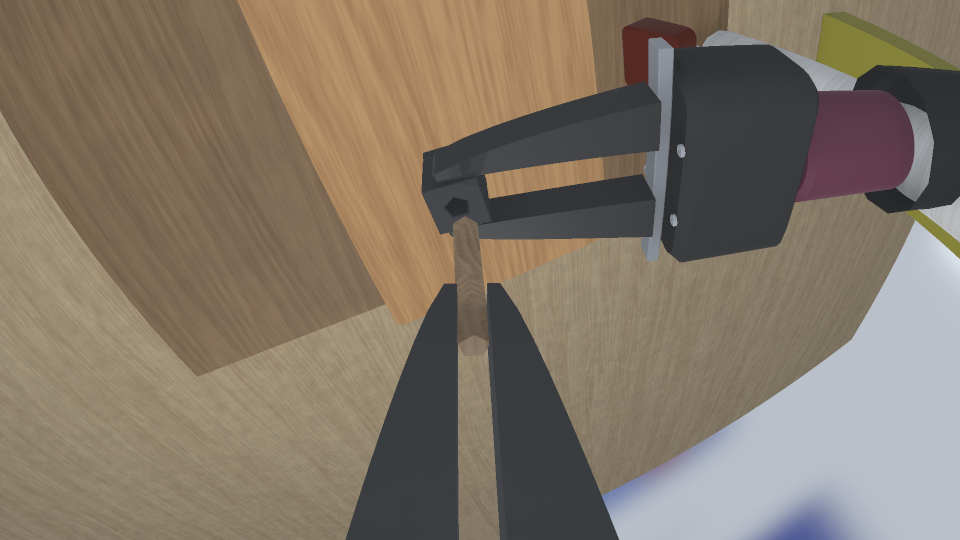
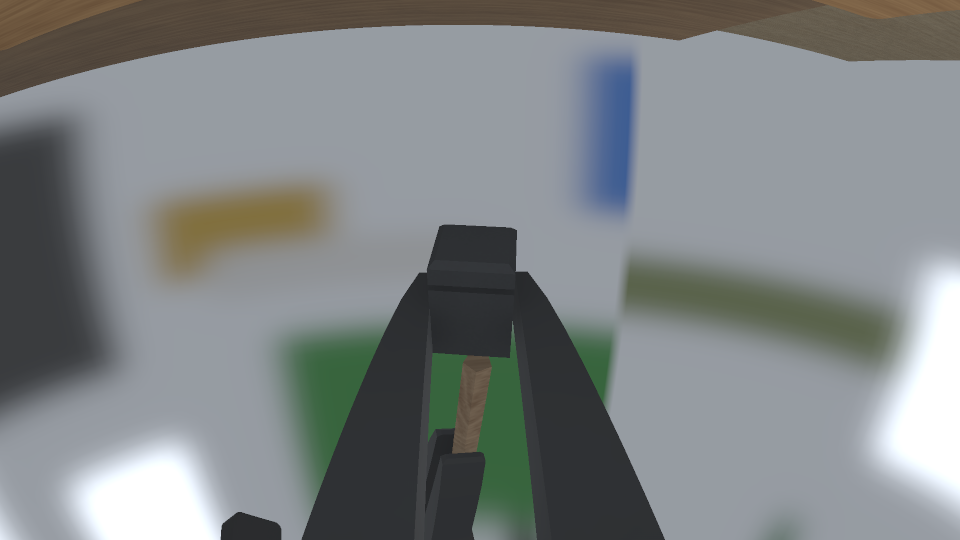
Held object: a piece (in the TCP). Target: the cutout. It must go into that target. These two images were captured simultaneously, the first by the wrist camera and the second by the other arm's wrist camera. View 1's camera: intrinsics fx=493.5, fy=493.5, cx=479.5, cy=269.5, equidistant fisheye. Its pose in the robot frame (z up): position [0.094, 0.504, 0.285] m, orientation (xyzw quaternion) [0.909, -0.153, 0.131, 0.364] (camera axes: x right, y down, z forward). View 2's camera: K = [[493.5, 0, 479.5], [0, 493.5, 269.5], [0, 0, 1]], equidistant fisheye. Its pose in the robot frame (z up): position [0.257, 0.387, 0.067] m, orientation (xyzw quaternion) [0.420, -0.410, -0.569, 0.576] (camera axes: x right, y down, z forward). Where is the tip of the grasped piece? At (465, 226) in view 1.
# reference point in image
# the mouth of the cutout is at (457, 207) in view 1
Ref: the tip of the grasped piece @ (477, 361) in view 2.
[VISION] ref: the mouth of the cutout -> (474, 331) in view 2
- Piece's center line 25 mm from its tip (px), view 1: (468, 268)
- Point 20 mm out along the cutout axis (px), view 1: (459, 241)
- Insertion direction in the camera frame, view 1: [-0.07, -0.70, 0.71]
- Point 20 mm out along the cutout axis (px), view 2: (473, 375)
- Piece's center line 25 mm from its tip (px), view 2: (470, 410)
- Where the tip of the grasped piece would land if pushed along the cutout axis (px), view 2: (478, 336)
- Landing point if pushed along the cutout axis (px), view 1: (463, 209)
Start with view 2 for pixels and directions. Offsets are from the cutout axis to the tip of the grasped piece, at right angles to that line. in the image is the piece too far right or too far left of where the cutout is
too far right
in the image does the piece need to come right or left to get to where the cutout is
left
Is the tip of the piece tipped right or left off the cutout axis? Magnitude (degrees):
5.5° right
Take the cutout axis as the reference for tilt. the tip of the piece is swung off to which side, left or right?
right
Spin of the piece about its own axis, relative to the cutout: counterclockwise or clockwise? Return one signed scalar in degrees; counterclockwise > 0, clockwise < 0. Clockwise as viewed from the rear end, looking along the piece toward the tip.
-16.9
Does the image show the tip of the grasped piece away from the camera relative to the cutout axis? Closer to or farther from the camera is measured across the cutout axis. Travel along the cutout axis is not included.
No
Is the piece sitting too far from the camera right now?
No
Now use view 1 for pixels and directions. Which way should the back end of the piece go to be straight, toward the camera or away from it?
Away from the camera, by 5.6°.
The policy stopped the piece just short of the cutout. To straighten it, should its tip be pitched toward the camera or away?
Its tip should be pitched toward the camera.
